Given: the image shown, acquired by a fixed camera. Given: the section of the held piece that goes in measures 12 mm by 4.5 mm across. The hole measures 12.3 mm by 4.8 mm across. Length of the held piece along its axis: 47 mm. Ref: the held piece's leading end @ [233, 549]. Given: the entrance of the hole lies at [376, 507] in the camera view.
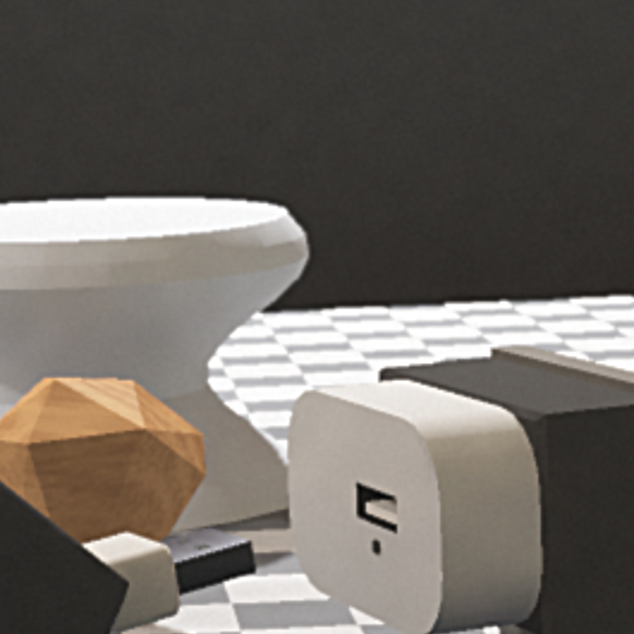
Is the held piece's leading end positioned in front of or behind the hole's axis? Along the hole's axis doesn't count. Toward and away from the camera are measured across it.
behind
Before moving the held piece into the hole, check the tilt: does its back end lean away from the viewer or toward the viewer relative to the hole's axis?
toward
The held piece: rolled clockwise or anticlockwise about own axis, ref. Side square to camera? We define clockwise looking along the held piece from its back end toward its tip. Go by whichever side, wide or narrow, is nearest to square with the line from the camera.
clockwise
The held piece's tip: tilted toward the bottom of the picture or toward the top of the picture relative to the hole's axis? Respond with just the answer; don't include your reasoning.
up
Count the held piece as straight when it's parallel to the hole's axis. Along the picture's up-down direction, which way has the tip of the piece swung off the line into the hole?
Upward
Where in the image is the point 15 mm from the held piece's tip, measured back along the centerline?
[133, 578]
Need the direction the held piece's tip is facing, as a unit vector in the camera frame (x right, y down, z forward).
[0.88, -0.18, 0.45]
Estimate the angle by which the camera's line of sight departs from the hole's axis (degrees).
65°
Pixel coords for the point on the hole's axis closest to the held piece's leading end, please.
[264, 520]
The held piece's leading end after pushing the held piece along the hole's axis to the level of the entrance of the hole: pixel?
[343, 536]
